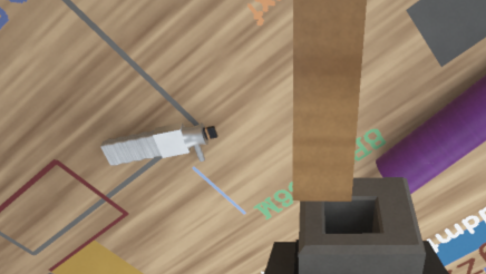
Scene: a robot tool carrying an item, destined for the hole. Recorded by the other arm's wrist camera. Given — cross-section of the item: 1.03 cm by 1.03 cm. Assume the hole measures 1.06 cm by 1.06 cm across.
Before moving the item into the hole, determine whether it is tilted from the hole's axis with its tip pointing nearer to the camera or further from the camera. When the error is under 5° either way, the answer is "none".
Nearer
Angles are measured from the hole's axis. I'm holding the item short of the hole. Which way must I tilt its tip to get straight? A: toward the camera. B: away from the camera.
B
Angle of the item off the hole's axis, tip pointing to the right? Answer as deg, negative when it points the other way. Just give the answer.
-1
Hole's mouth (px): (351, 213)
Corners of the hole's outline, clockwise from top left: (324, 197), (375, 197), (380, 231), (325, 231)
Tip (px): (321, 187)
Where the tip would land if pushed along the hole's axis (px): (321, 224)
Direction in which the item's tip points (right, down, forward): [-0.02, 0.84, 0.53]
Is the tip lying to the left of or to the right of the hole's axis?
Left
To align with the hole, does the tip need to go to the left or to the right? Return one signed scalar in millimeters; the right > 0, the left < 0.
6
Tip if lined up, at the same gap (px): (353, 177)
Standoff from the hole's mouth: 9 mm
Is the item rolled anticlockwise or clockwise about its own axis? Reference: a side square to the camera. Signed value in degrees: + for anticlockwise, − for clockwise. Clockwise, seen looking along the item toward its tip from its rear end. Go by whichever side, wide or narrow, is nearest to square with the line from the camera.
2
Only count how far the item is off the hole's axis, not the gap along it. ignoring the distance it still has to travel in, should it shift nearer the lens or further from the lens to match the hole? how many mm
further from the lens, 4 mm
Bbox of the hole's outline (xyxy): [324, 197, 380, 231]
